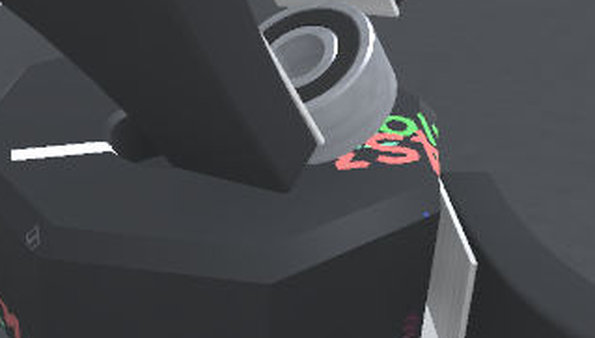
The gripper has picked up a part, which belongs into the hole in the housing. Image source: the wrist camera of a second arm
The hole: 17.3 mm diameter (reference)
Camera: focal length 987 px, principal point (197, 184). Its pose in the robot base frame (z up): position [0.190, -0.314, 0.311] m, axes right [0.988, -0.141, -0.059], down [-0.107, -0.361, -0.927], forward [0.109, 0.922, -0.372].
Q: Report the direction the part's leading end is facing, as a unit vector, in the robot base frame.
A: [0.45, 0.36, -0.81]
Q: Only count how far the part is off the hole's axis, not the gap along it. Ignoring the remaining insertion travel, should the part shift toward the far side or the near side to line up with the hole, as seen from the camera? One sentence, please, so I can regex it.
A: It should shift toward the far side.
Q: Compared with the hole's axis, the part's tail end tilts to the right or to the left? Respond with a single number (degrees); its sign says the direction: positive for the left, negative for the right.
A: 26
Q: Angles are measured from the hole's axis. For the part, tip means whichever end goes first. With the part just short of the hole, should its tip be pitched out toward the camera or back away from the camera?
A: Out toward the camera
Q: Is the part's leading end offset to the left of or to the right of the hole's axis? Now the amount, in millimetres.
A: 16.5 mm right
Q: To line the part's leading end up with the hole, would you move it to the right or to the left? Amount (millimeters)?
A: 16.5 mm left
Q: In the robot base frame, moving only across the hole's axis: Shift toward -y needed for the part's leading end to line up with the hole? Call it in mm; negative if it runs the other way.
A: -6.6
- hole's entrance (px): (181, 130)
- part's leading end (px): (324, 104)
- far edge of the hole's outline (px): (186, 98)
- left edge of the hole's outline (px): (109, 128)
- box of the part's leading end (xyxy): [255, 48, 396, 164]
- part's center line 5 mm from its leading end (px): (307, 75)
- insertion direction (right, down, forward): [-0.01, 0.85, 0.52]
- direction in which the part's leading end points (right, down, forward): [0.45, 0.58, 0.69]
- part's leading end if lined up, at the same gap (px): (180, 86)
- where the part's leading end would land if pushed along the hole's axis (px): (320, 149)
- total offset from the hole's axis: 16.9 mm
